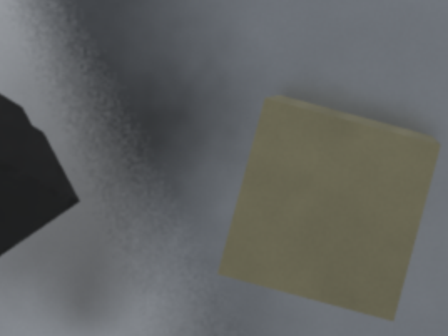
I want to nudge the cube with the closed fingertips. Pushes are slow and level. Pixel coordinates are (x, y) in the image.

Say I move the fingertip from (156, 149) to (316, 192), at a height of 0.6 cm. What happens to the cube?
It slides along with almost no turn.
